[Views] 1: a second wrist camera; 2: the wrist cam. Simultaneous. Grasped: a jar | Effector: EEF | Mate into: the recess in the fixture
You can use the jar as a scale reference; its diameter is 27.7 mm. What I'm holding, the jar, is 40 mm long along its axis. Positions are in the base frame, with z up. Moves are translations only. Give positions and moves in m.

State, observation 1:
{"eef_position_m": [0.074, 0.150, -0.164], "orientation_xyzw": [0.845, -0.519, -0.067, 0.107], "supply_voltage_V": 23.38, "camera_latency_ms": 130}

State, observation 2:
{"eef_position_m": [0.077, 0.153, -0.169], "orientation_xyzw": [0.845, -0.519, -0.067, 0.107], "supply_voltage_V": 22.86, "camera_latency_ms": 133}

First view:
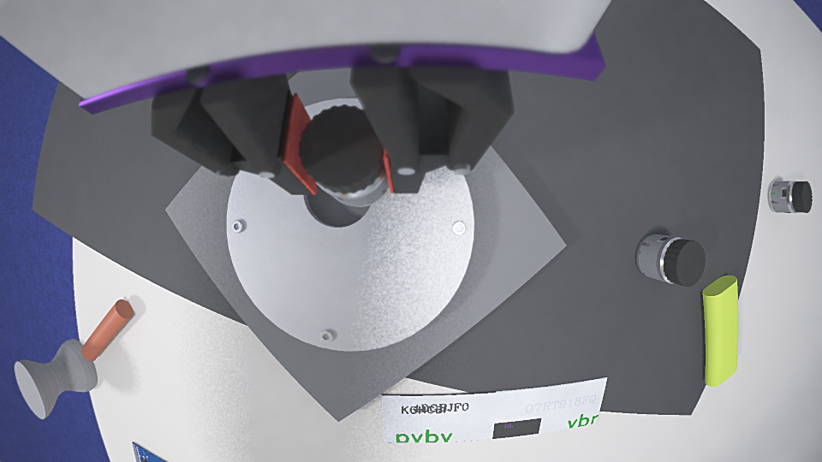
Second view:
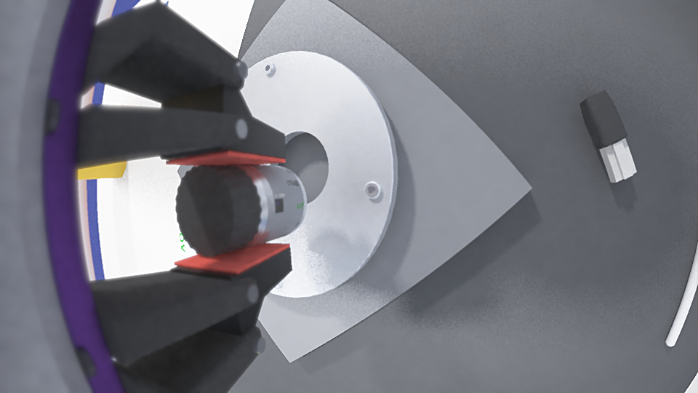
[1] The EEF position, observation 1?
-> [0.074, 0.150, -0.164]
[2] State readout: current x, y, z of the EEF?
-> [0.077, 0.153, -0.169]
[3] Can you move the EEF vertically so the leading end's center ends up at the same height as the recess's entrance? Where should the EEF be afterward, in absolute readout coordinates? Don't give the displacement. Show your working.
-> Now at [0.077, 0.153, -0.169]
Move by [0.000, 0.000, -0.020]
x: 0.077 + 0.000 = 0.077
y: 0.153 + 0.000 = 0.153
z: -0.169 - 0.020 = -0.189
So: [0.077, 0.153, -0.189]
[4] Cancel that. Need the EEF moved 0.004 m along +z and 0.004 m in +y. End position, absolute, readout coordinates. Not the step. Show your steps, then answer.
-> Now at [0.077, 0.153, -0.169]
Move by [0.000, 0.004, 0.004]
x: 0.077 + 0.000 = 0.077
y: 0.153 + 0.004 = 0.157
z: -0.169 + 0.004 = -0.165
So: [0.077, 0.157, -0.165]
